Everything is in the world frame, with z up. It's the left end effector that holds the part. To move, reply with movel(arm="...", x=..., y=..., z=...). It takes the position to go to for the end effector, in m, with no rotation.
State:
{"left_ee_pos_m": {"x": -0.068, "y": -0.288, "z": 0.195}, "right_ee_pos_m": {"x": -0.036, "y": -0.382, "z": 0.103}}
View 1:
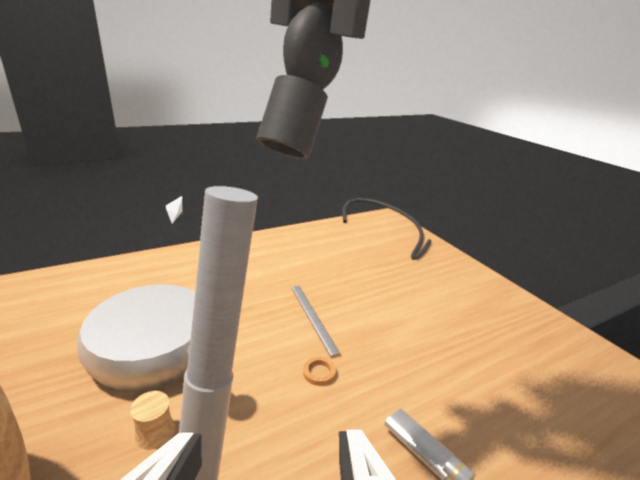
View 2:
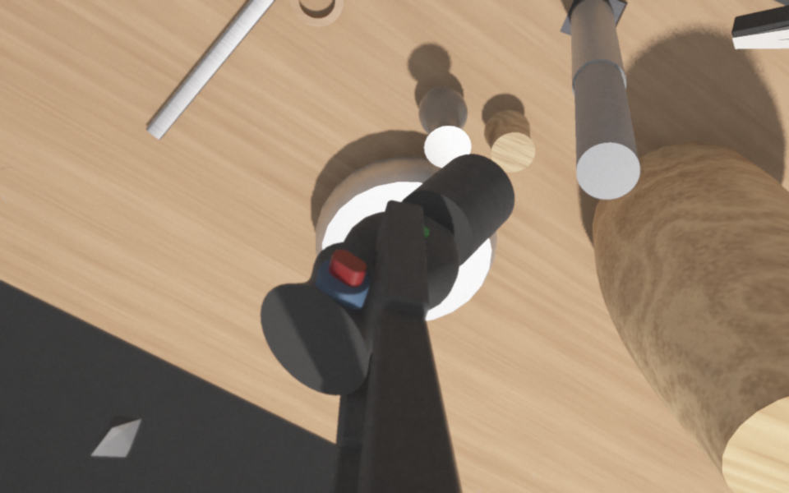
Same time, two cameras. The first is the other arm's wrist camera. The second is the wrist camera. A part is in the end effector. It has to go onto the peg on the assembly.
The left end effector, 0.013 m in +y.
movel(arm="left", x=-0.068, y=-0.275, z=0.195)
